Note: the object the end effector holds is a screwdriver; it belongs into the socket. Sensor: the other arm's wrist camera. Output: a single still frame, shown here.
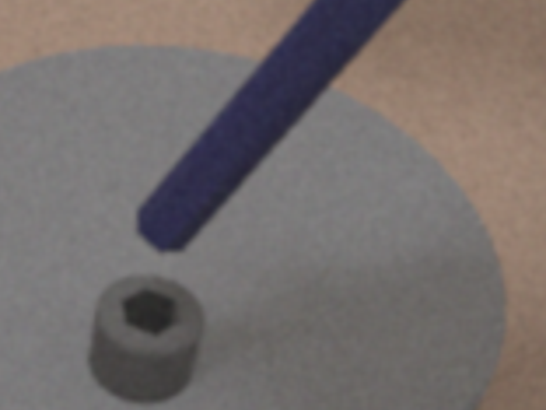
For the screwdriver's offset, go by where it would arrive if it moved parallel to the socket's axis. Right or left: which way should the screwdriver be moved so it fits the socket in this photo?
right
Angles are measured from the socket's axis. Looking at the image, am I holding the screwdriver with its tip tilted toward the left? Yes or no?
Yes
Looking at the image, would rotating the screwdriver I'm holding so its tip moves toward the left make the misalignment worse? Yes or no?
Yes
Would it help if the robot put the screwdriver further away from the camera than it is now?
Yes
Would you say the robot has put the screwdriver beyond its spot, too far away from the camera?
No
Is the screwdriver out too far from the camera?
No
